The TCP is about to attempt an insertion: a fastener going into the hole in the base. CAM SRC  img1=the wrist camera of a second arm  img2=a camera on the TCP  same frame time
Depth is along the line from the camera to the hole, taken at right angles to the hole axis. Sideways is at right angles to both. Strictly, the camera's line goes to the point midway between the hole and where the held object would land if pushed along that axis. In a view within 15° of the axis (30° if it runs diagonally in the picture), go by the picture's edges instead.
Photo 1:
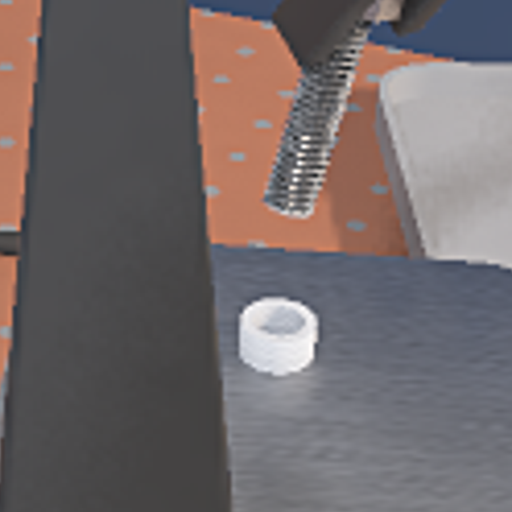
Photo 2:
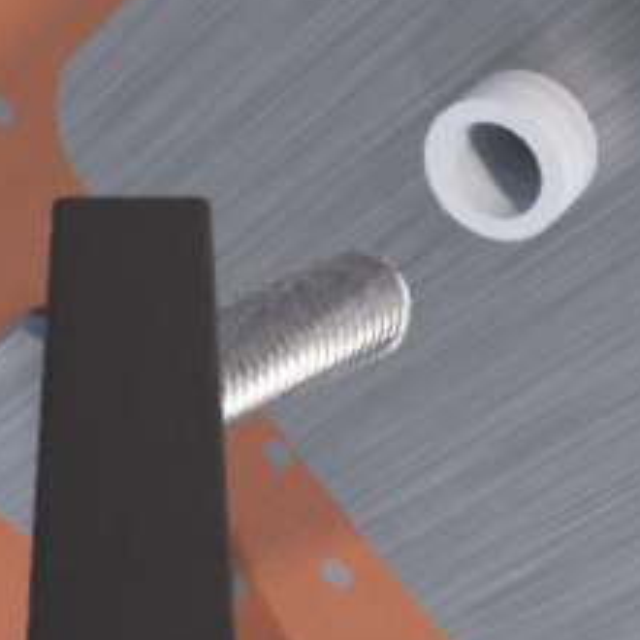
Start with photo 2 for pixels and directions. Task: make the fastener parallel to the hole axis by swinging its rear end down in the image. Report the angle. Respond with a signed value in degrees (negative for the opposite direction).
+10
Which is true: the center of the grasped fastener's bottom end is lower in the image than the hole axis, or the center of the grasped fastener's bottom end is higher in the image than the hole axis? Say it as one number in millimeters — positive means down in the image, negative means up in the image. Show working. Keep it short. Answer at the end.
Leading end at (363, 303), hole at (493, 170)
Gap along the axis ≈ 21.0 mm
Pushed straight in, it lands at (497, 179)
Its miss has a component of 8.9 px down in the image
Scale that way ≈ 13.05 px/mm
Offset = 8.9 / 13.05 = 0.7 mm
Answer: +0.7
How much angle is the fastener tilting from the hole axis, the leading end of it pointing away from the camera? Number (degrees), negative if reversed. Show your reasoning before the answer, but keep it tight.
Leading end at (363, 303)
30 mm back along its center line: (125, 401)
If it were straight, that would be at (122, 526)
The difference has a component of 71.2 px toward the camera
At about 10.88 px/mm, that's 71.2 / 10.88 = 6.5 mm
Its rear end leans asin(6.5 / 30) = 13° that way, so its leading end points away from the camera
Answer: +13
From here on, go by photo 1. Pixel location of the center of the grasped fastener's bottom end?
(287, 207)
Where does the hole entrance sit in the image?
(278, 320)
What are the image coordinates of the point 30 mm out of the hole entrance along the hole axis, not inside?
(293, 152)
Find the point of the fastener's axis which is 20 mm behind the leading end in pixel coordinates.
(325, 80)
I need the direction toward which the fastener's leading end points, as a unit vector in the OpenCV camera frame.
[-0.24, 0.87, 0.43]
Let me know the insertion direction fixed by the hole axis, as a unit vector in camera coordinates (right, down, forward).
[-0.02, 0.80, 0.60]
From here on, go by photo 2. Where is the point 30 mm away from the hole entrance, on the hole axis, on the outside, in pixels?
(293, 354)
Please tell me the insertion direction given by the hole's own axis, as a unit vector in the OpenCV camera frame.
[0.56, -0.46, 0.69]
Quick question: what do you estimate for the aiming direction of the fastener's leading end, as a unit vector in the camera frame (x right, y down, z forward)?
[0.56, -0.20, 0.81]
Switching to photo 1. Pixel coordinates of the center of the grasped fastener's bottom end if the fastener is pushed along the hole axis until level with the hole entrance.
(277, 322)
